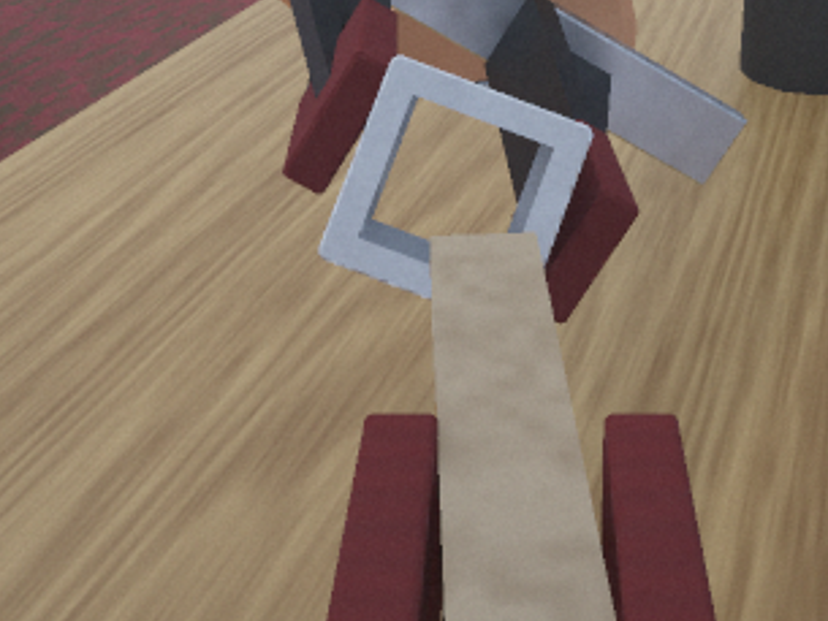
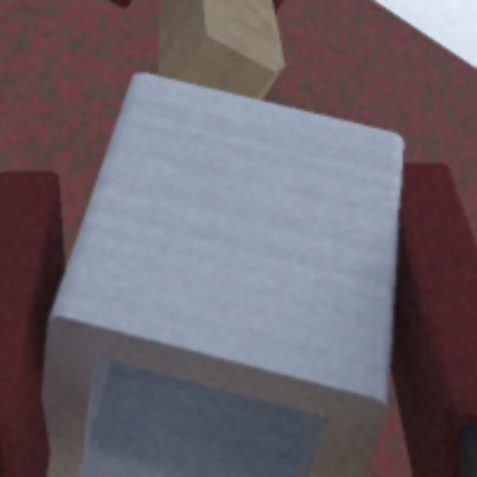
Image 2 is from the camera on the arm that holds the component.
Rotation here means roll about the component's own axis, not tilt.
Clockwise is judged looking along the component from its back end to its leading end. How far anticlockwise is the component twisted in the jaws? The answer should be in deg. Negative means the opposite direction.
-9
